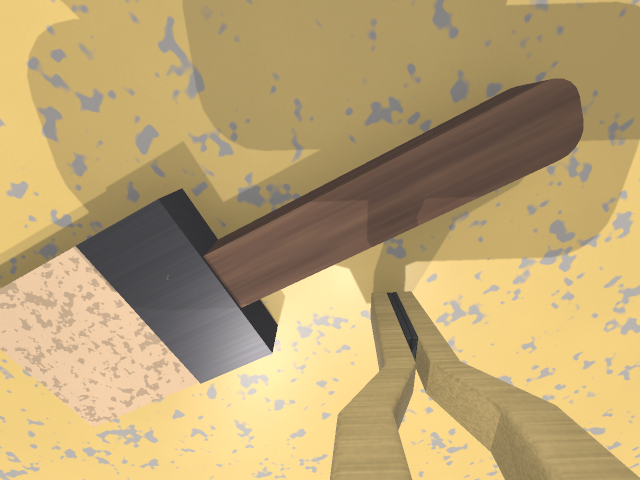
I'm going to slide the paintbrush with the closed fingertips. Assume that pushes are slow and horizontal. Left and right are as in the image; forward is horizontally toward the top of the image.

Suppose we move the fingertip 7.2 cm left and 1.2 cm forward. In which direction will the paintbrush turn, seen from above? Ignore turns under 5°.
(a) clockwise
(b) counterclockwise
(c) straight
c
